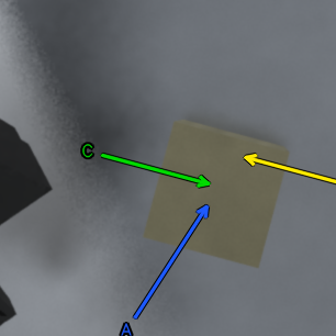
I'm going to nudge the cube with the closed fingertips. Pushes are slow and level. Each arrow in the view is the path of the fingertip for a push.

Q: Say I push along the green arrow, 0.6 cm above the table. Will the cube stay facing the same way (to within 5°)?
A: Yes.
